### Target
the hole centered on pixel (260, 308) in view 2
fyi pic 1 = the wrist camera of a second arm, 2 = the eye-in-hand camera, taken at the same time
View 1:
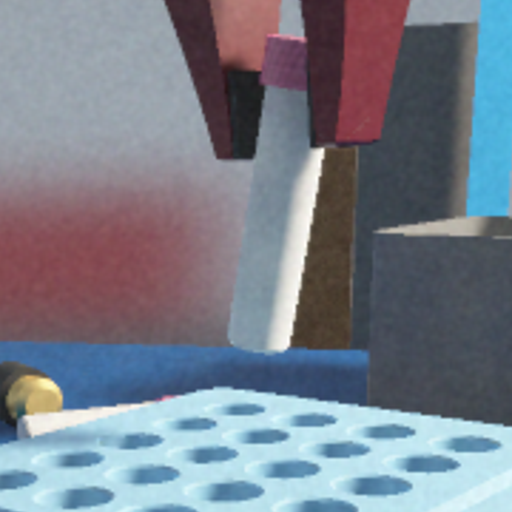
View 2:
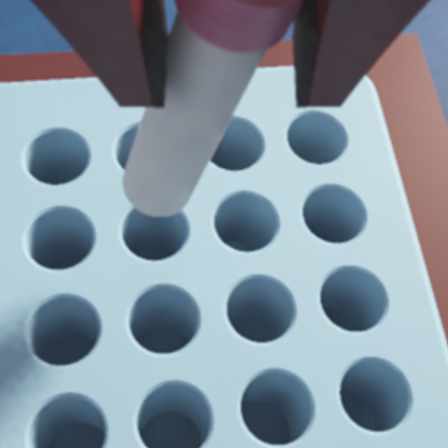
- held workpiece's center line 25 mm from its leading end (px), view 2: (186, 114)
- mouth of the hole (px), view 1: (282, 468)
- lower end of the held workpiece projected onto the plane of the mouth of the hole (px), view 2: (155, 231)
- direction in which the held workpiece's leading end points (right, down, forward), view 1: [-0.11, 0.89, 0.43]
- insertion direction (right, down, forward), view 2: [-0.09, 0.48, 0.87]
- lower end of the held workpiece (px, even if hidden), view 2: (156, 187)
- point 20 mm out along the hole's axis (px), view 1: (284, 366)
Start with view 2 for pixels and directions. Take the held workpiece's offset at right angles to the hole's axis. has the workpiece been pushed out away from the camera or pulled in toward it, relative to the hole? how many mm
pushed out away from the camera, 13 mm
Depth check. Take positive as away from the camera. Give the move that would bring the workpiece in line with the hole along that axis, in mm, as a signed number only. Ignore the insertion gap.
-13
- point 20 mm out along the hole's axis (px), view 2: (274, 272)
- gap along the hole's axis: 20 mm
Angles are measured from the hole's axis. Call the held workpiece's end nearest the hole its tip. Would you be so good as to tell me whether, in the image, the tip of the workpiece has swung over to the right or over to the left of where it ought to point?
It has swung 10° over to the left.
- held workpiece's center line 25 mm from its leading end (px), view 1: (277, 225)
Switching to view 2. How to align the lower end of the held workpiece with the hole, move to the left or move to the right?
right
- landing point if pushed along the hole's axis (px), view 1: (256, 436)
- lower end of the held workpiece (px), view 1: (257, 344)
